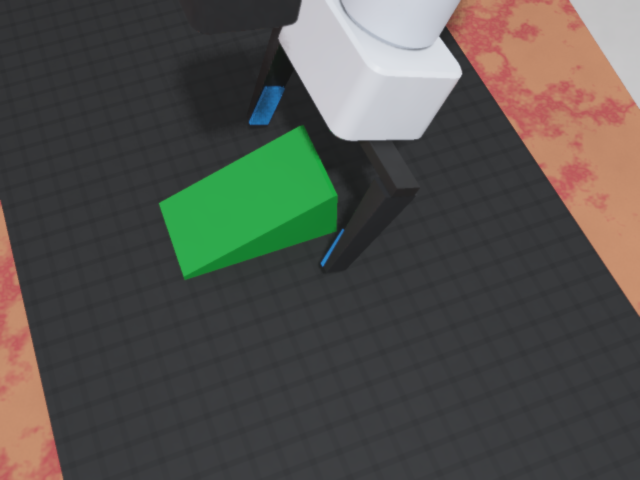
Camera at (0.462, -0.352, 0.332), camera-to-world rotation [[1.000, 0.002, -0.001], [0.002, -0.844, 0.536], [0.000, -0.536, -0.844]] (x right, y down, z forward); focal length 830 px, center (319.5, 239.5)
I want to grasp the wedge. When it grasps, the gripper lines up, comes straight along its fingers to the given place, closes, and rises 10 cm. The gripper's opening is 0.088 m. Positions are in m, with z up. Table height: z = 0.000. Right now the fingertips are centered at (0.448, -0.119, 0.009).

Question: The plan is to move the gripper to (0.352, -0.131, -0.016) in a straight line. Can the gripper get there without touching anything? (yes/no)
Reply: no
